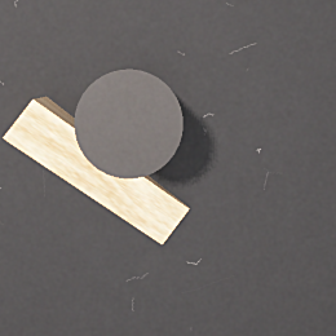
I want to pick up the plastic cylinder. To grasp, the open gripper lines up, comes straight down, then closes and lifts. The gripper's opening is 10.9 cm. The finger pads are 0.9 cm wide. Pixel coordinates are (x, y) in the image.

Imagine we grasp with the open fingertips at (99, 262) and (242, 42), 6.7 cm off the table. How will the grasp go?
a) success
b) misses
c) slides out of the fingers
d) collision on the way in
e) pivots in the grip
c
